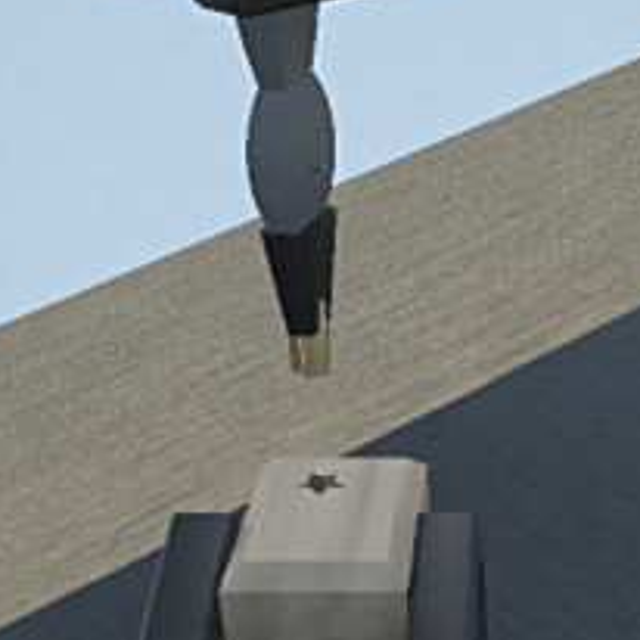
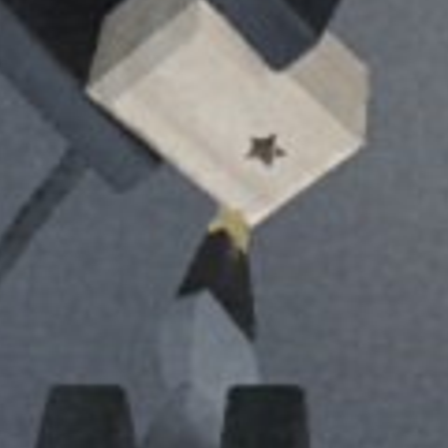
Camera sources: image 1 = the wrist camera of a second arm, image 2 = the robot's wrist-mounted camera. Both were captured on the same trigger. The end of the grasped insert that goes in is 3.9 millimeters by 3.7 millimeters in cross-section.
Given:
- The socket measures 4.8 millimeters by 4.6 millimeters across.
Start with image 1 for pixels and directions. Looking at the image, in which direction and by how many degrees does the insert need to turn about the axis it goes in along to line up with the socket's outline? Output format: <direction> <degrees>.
counterclockwise 13.6

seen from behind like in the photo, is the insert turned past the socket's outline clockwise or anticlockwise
clockwise

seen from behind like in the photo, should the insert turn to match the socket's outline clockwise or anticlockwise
anticlockwise

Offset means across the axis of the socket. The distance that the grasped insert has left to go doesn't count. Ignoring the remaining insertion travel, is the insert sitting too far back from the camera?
No.
